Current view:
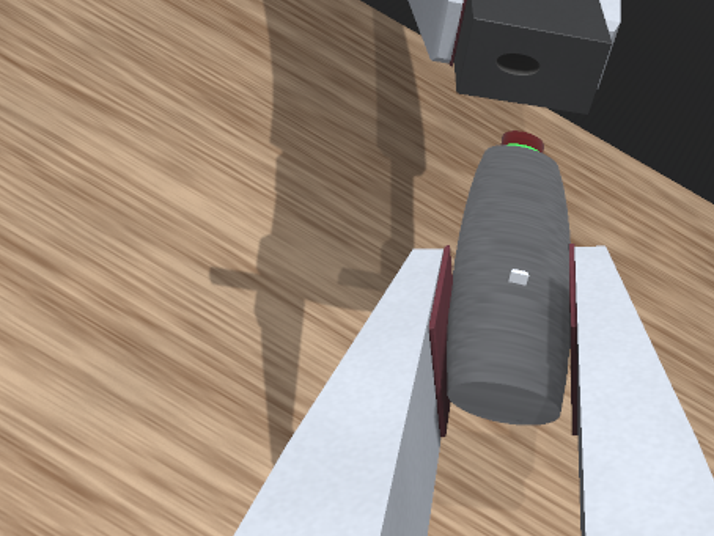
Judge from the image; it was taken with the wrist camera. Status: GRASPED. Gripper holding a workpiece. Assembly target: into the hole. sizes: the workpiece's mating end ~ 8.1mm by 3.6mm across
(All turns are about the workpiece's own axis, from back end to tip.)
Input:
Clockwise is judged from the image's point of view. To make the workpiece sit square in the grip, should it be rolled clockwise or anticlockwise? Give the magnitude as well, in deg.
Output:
anticlockwise, 15 deg

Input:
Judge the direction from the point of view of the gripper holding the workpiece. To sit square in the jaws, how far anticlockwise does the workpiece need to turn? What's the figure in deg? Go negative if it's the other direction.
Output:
+15

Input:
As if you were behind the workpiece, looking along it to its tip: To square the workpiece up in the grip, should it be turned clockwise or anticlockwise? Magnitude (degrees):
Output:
anticlockwise, 15 deg

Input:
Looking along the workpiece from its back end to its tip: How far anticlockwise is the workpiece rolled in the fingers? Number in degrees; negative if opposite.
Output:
-15
